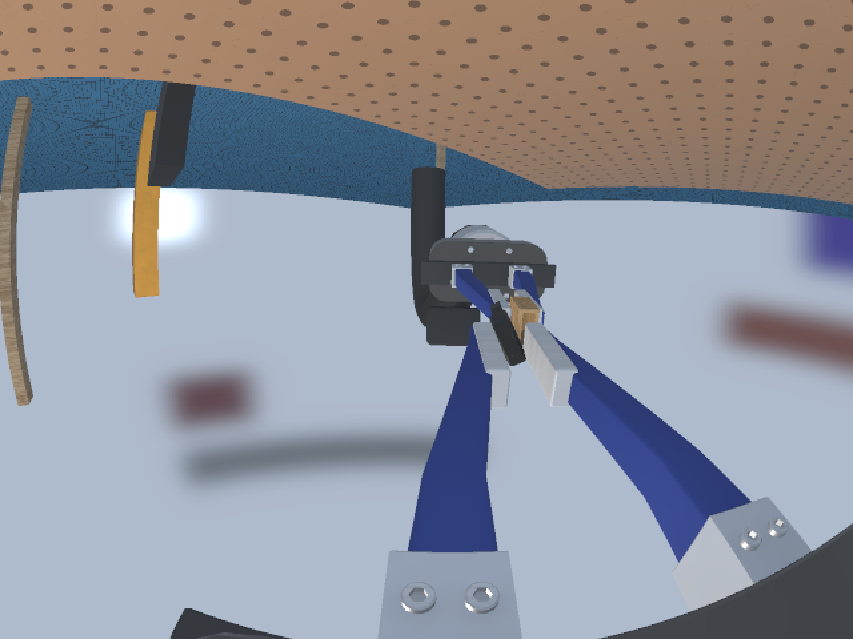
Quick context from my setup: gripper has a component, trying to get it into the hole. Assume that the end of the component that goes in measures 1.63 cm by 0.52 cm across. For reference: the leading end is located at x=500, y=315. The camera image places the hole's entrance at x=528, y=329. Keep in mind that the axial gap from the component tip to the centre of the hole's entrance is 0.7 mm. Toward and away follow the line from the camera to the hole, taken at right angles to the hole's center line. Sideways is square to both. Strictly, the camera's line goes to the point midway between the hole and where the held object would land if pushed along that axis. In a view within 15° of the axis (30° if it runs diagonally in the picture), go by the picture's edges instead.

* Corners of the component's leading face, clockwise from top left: x=489, y=305, x=499, y=300, x=511, y=326, x=501, y=330
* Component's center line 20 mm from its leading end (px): x=505, y=330
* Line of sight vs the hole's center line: 24 degrees
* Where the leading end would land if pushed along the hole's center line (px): x=500, y=315
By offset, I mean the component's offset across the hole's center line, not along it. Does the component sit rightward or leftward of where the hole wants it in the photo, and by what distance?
Leftward, 8.3 mm
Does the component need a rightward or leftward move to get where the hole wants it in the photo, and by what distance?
Rightward, 8.3 mm
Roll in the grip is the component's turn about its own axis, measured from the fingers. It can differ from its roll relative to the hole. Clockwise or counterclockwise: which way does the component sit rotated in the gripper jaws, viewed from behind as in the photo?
Counterclockwise
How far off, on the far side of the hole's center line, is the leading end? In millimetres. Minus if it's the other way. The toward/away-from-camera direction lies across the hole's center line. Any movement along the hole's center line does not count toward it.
-14.2
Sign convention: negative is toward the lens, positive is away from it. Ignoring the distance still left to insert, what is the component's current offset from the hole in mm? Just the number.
-14.2
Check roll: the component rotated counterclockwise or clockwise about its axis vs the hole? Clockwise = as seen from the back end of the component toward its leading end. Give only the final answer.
Counterclockwise
